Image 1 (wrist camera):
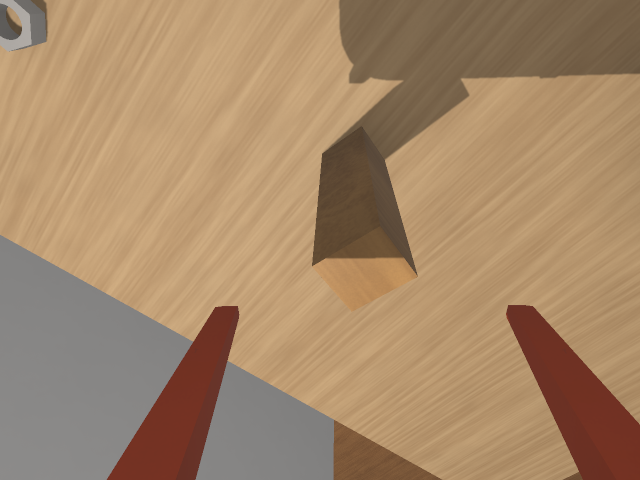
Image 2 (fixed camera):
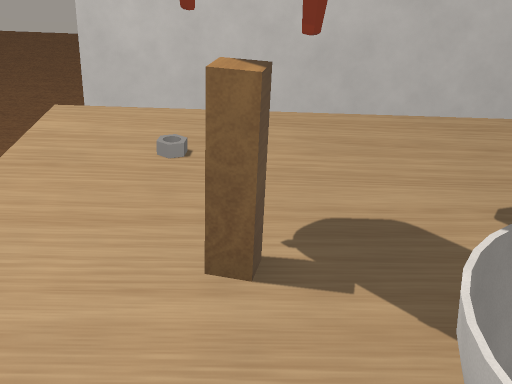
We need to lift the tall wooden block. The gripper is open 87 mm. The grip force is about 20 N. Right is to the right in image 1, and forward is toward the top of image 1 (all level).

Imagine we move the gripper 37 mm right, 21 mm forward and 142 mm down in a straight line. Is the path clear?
No.
